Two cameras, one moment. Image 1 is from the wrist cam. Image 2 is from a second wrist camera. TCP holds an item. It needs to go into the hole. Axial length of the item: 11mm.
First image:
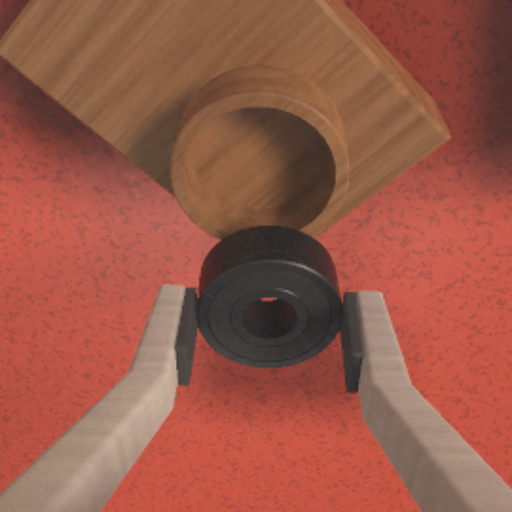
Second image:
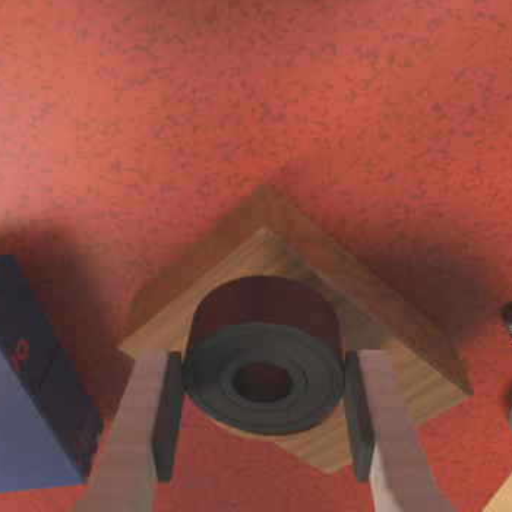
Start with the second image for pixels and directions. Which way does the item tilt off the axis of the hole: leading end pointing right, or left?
right

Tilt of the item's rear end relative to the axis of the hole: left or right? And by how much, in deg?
left, 3°

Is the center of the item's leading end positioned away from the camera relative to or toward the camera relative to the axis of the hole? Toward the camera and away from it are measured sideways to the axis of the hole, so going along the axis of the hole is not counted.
toward

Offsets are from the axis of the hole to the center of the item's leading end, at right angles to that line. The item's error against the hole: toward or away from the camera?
Toward
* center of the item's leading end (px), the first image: (267, 281)
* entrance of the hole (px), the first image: (258, 177)
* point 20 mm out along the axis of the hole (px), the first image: (254, 242)
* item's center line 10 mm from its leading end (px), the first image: (269, 315)
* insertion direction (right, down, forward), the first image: [0.07, -0.57, 0.82]
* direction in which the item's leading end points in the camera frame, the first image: [0.02, -0.57, 0.82]
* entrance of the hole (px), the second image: (275, 395)
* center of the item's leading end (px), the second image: (265, 331)
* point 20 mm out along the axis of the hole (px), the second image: (277, 498)
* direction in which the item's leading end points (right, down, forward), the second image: [0.05, -0.48, 0.88]
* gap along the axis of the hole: 2.8 mm
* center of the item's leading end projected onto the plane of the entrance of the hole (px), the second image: (265, 319)
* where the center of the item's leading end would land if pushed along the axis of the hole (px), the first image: (268, 272)
